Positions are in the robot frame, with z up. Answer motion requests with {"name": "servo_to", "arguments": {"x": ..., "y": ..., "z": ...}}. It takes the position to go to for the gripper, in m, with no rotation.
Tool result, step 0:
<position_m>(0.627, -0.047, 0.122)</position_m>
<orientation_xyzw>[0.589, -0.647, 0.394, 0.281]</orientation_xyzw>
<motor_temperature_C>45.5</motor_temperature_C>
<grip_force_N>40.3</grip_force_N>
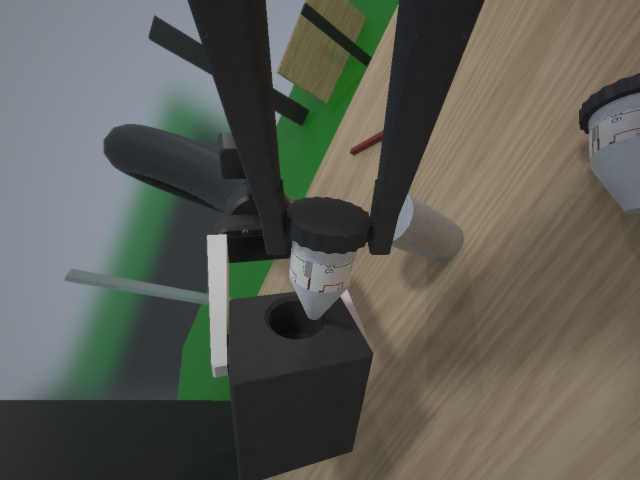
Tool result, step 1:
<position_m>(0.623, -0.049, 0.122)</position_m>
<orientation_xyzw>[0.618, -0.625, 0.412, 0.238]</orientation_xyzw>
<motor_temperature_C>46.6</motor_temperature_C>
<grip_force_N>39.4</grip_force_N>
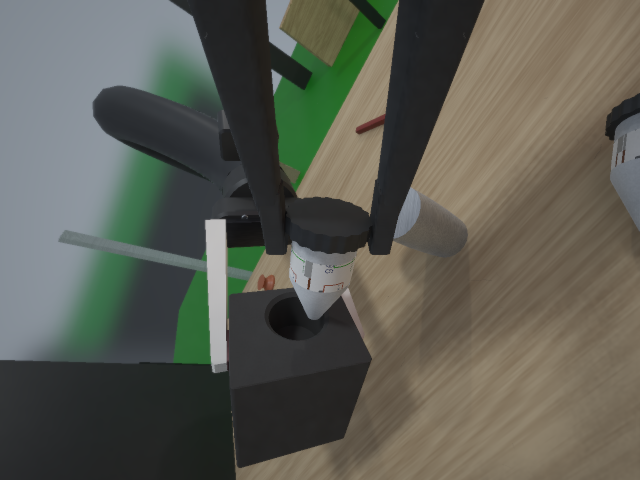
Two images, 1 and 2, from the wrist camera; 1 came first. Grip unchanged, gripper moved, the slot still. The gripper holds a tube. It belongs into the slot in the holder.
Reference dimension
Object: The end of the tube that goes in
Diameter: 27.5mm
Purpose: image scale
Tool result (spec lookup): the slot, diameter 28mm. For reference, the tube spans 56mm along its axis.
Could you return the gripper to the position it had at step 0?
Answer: {"name": "servo_to", "arguments": {"x": 0.627, "y": -0.047, "z": 0.122}}

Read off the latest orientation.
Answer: [0.618, -0.625, 0.412, 0.238]
